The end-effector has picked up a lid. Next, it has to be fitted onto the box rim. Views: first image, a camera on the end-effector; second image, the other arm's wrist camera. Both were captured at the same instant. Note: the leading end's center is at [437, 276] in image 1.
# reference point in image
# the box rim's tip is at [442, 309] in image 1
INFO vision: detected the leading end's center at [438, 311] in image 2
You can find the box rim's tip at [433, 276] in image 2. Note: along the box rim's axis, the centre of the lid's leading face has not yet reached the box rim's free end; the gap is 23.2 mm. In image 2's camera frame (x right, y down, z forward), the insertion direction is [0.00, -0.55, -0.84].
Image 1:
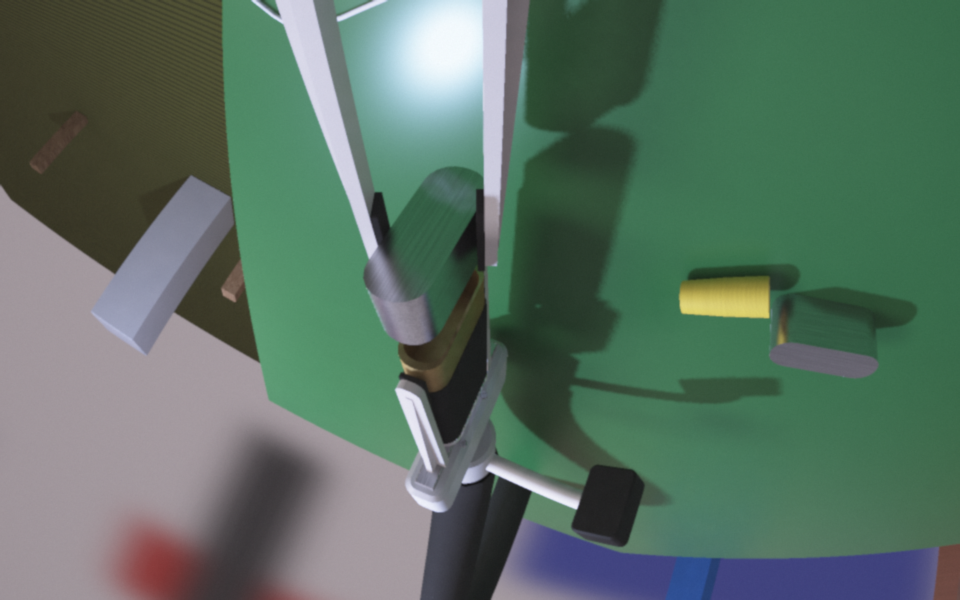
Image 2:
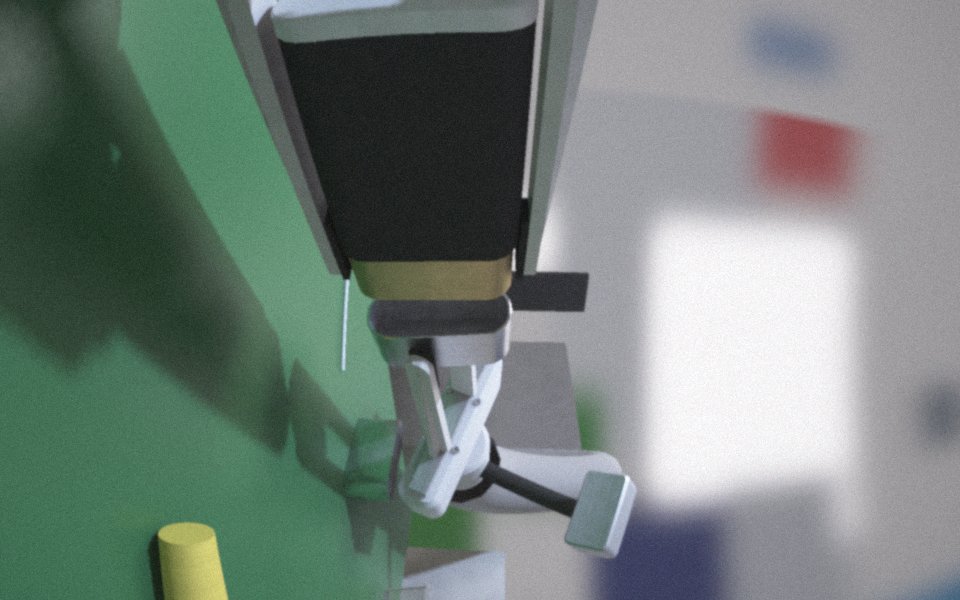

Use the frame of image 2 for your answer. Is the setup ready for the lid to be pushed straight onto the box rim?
Not yet. Twist the lid 2° anticlockwise, as seen from its rear end. Then guide it straight on.
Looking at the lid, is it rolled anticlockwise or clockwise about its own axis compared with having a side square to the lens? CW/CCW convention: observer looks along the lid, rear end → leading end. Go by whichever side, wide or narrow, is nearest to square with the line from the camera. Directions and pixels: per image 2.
anticlockwise
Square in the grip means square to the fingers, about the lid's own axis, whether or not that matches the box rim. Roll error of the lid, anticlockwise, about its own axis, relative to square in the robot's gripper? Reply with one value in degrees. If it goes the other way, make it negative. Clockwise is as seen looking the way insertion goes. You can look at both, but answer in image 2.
-25
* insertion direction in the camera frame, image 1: [0.01, 0.53, 0.85]
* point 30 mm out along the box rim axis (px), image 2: [439, 320]
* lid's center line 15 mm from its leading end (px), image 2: [441, 329]
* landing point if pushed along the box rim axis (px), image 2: [433, 276]
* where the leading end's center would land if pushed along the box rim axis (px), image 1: [442, 309]
